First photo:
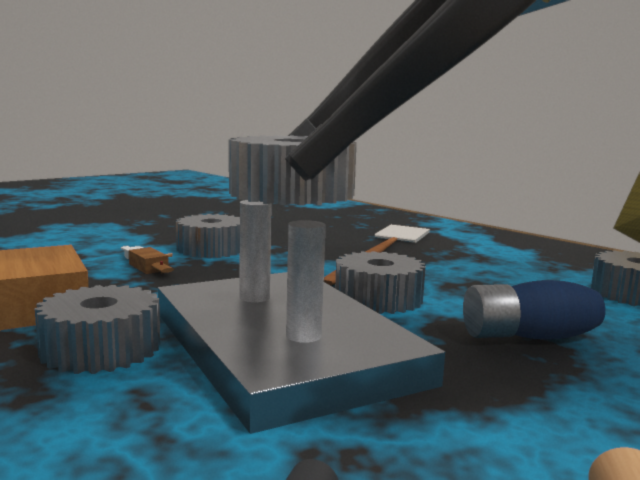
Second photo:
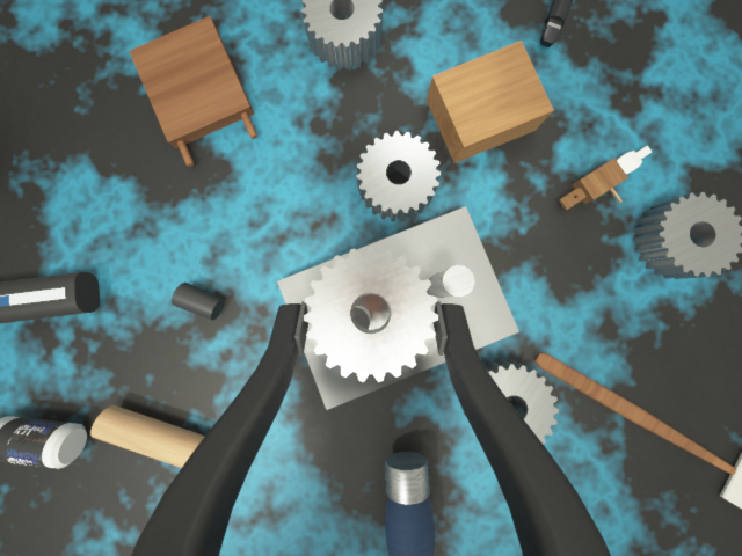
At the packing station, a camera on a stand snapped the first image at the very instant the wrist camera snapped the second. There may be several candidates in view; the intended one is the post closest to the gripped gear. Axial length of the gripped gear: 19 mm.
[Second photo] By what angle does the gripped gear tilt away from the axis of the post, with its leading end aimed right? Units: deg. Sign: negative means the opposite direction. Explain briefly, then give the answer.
Leading end at [371, 311]
10 mm back along its center line: [371, 312]
If it were straight, that would be at [371, 312]
The difference has a component of 0.2 px left
At about 2.87 px/mm, that's 0.2 / 2.87 = 0.1 mm
Its rear end leans asin(0.1 / 10) = 1° that way, so its leading end points right
Final answer: 1

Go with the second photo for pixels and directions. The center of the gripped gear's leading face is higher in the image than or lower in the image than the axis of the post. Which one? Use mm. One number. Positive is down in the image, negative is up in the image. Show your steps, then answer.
Leading end at [371, 311], post at [353, 323]
Gap along the axis ≈ 9.3 mm
Pushed straight on, it lands at [371, 311]
Its miss has a component of 12.1 px up in the image
Scale that way ≈ 2.48 px/mm
Offset = 12.1 / 2.48 = 4.9 mm
Final answer: -4.9
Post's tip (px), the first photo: [307, 224]
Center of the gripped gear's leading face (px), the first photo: [292, 194]
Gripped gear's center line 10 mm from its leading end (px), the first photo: [292, 165]
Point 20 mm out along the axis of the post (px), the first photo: [308, 165]
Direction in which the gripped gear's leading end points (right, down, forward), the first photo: [-0.03, 0.97, 0.24]
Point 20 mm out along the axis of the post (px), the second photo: [350, 326]
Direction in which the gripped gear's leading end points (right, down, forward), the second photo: [0.01, 0.07, 1.00]
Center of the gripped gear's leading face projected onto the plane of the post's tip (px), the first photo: [291, 219]

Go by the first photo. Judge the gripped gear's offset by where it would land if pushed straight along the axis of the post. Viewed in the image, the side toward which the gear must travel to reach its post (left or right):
Right

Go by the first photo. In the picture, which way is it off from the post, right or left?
left
